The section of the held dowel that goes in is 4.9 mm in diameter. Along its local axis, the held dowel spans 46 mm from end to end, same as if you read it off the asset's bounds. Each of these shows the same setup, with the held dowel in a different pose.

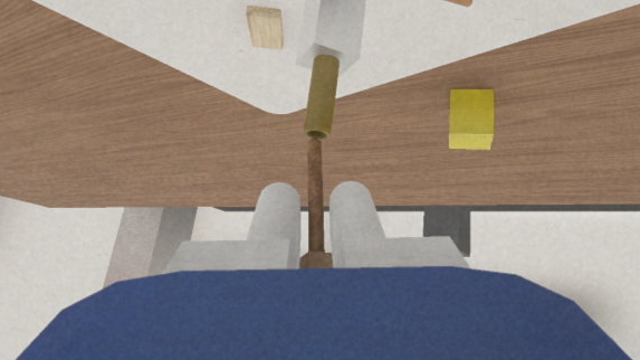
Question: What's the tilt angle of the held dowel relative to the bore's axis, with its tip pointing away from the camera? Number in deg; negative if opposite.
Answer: 11
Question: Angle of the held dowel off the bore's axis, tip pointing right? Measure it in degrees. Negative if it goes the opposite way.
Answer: -8
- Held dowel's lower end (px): (314, 140)
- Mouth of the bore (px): (316, 134)
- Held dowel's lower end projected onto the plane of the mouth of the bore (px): (314, 139)
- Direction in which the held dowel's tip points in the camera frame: [-0.01, -0.86, 0.50]

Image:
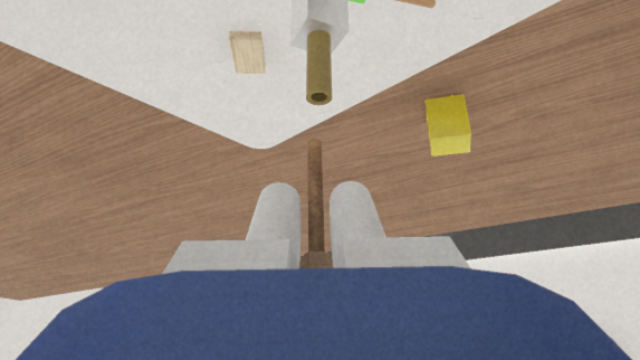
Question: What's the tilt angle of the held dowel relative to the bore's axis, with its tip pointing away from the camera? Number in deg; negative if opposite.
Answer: 2
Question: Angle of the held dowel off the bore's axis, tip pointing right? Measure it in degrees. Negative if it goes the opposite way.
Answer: -1
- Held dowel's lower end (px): (314, 140)
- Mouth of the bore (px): (319, 98)
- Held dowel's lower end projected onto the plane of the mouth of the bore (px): (314, 99)
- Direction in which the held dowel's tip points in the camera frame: [-0.01, -0.86, 0.50]

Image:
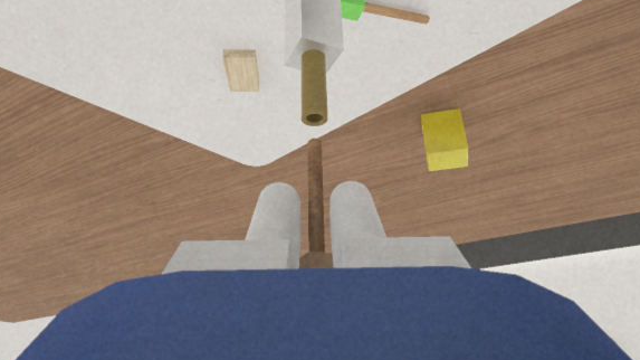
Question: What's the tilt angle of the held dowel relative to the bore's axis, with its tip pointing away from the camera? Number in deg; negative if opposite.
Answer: 0
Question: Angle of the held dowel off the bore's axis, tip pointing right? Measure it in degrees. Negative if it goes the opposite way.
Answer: 0
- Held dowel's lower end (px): (314, 140)
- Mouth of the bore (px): (314, 119)
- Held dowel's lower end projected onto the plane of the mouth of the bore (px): (314, 119)
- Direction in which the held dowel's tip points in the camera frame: [-0.01, -0.87, 0.50]

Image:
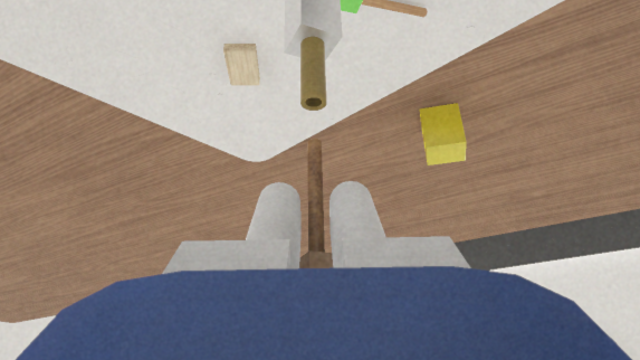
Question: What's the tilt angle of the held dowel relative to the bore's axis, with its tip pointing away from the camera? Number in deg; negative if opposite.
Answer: 0
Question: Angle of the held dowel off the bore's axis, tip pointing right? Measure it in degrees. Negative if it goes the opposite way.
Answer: 0
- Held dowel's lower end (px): (314, 140)
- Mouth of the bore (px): (313, 103)
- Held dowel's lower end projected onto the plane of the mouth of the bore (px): (313, 103)
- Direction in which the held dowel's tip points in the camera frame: [-0.01, -0.86, 0.50]

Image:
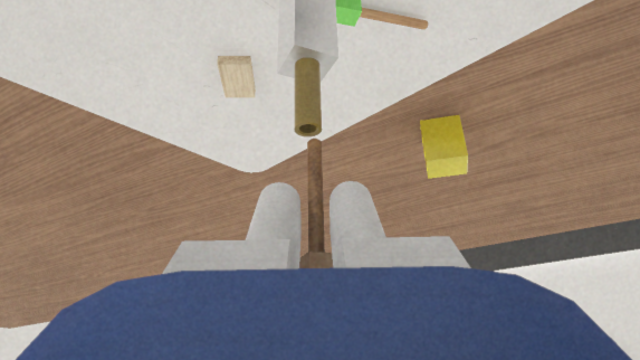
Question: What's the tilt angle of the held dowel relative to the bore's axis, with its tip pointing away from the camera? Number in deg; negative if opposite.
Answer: 0
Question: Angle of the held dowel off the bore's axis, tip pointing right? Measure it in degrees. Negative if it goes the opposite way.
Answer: 0
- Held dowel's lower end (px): (314, 140)
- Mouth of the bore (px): (308, 129)
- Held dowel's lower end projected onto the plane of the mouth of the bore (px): (314, 134)
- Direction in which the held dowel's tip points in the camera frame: [-0.01, -0.86, 0.50]
